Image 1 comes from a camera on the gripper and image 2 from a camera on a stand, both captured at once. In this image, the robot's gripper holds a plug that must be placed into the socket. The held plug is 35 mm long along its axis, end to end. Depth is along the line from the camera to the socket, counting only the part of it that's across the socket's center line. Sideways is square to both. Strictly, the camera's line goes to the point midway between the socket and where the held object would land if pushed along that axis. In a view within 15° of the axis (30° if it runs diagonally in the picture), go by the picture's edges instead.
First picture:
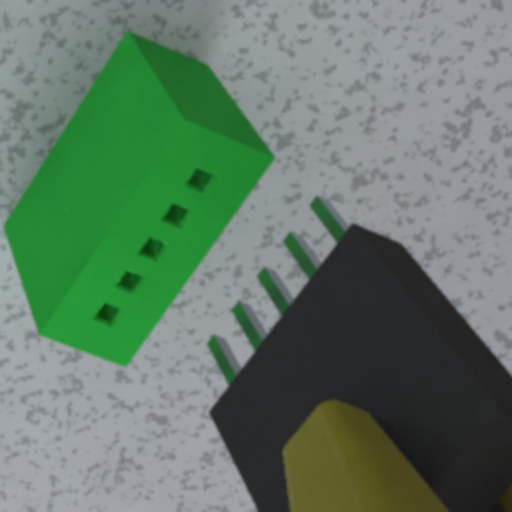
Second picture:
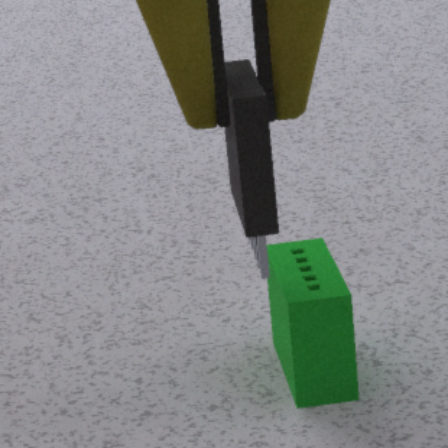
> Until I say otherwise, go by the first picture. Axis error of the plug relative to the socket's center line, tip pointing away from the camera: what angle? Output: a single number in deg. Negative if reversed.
0

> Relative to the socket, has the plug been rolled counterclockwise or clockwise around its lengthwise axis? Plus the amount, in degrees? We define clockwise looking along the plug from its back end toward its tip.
clockwise, 1°

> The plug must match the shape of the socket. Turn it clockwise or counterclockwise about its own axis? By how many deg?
counterclockwise, 1°
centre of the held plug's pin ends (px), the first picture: [265, 273]
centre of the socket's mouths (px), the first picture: [153, 249]
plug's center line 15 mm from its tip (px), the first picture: [326, 367]
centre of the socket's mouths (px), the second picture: [305, 268]
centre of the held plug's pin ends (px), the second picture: [258, 257]
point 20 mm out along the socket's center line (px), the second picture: [297, 170]
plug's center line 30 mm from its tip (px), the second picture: [243, 105]
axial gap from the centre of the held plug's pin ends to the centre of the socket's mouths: 5.4 mm
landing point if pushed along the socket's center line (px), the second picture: [261, 284]
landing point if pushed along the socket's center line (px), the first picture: [247, 243]
